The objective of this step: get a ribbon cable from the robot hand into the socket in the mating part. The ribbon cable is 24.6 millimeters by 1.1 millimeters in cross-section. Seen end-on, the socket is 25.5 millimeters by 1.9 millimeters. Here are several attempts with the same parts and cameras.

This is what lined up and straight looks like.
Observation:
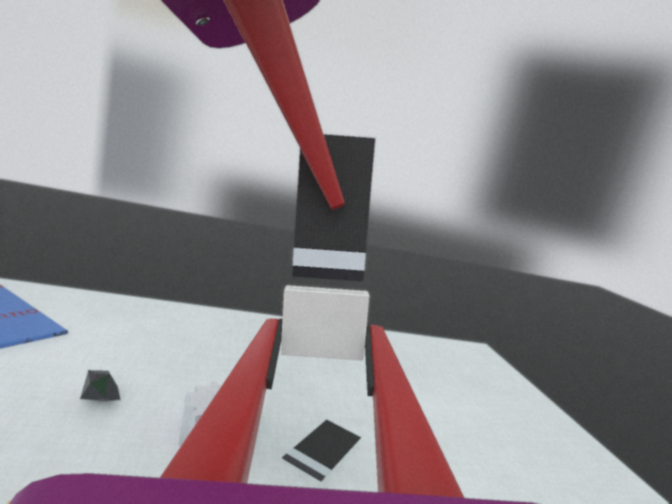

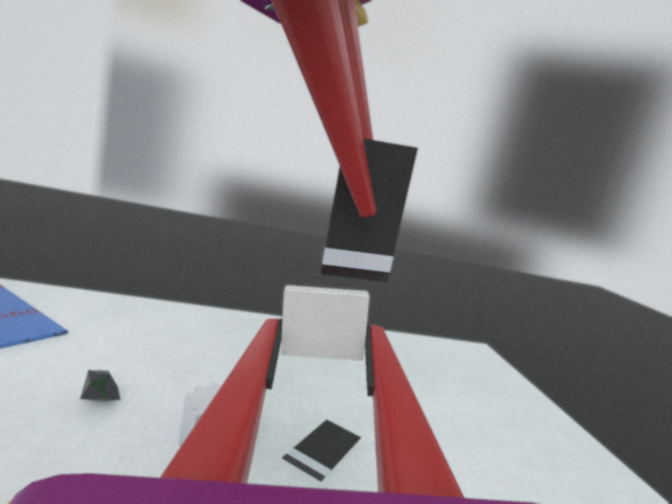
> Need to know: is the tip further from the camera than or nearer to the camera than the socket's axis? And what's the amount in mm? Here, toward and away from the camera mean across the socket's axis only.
6.0 mm further
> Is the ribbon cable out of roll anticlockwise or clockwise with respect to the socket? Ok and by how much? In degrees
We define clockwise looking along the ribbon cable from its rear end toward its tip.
8 degrees anticlockwise
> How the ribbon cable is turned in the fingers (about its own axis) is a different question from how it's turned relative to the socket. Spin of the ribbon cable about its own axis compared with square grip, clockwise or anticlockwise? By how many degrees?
21 degrees anticlockwise
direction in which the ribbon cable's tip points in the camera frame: [-0.17, 0.93, 0.33]

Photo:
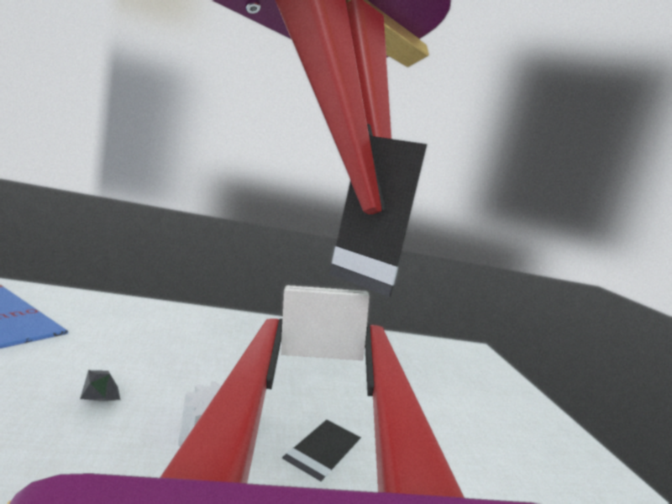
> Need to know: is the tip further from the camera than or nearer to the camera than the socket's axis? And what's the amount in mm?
5.2 mm nearer
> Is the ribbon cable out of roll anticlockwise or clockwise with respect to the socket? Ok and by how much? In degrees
37 degrees clockwise
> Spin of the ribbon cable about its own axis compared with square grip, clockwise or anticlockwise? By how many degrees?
0 degrees
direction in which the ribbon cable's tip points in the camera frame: [-0.21, 0.96, 0.19]

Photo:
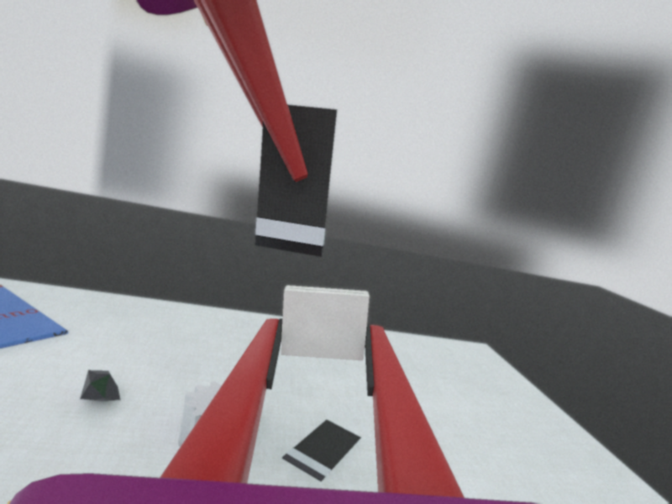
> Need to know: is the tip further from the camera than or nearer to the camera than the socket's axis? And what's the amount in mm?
3.6 mm further
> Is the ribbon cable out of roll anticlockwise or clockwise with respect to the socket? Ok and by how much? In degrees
14 degrees clockwise
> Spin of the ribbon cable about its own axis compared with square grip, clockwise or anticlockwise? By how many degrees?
25 degrees clockwise
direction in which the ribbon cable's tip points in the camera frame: [-0.11, 0.96, 0.27]

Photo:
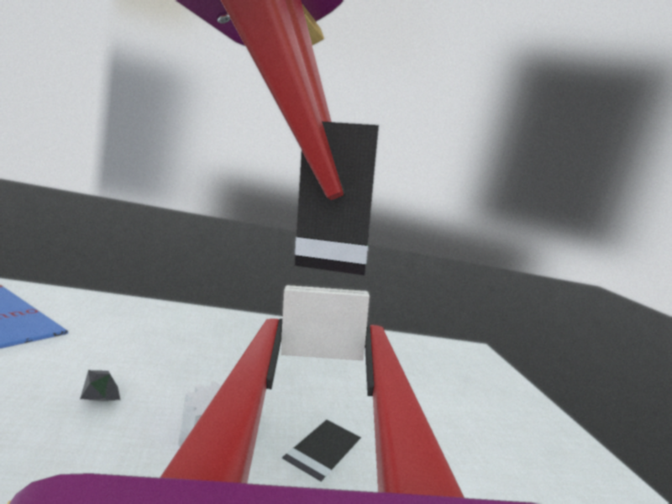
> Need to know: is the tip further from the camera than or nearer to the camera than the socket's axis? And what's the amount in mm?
2.1 mm nearer
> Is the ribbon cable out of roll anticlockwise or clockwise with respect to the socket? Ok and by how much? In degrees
14 degrees clockwise
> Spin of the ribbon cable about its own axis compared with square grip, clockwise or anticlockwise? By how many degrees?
0 degrees
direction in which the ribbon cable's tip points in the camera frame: [-0.07, 0.97, 0.24]

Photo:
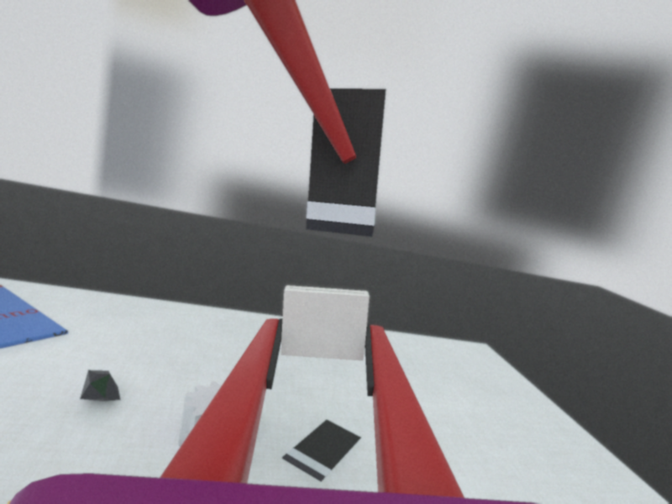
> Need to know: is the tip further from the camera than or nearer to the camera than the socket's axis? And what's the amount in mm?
4.8 mm further
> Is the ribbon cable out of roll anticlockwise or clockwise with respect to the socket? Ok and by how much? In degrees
19 degrees clockwise
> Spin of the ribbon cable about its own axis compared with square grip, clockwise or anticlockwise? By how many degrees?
19 degrees clockwise
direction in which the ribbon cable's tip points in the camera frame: [-0.07, 0.98, 0.18]
